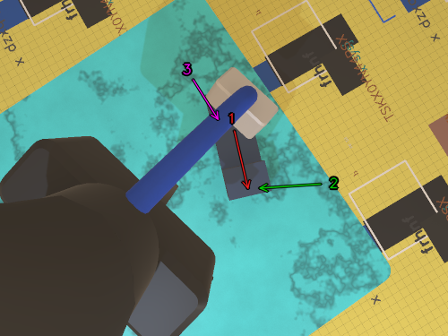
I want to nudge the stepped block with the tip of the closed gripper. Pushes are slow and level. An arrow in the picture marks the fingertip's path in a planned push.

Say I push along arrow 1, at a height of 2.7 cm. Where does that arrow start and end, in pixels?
From (234, 130) to (247, 188)

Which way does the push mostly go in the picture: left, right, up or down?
down

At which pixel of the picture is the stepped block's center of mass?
(238, 153)

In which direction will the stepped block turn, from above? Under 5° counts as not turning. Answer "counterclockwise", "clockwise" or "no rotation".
no rotation
